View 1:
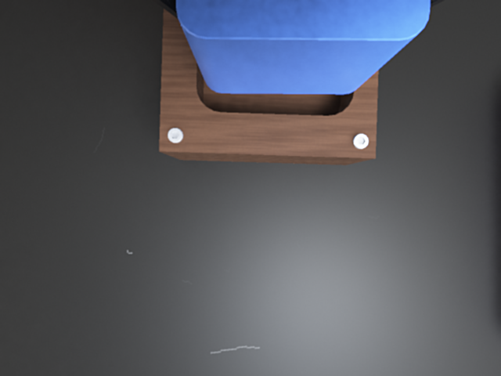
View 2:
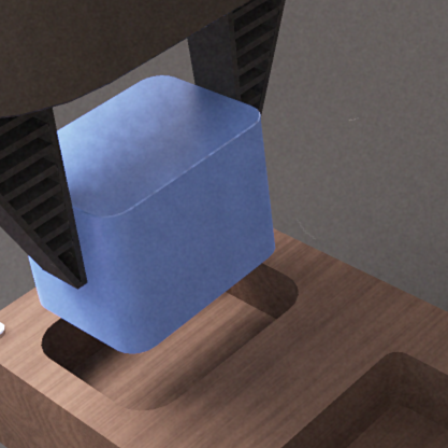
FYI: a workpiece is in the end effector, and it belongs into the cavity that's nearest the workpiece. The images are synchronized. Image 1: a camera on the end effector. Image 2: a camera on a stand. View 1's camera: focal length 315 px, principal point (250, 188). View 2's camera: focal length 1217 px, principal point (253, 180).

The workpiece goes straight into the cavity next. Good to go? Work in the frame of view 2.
Yes. It's lined up and straight, so slide it straight in.
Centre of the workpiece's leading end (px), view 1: (283, 35)
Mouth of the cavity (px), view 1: (276, 53)
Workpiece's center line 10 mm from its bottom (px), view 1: (287, 17)
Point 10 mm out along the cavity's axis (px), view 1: (279, 39)
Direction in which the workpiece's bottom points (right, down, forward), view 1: [0.00, -0.01, 1.00]
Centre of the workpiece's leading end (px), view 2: (159, 272)
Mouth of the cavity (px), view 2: (171, 315)
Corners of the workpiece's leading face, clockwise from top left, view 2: (29, 299), (178, 196), (285, 245), (136, 362)
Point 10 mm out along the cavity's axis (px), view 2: (165, 281)
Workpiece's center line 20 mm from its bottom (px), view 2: (145, 198)
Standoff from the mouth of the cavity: 13.3 mm
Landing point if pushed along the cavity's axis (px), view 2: (167, 317)
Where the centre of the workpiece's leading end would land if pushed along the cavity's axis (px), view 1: (279, 54)
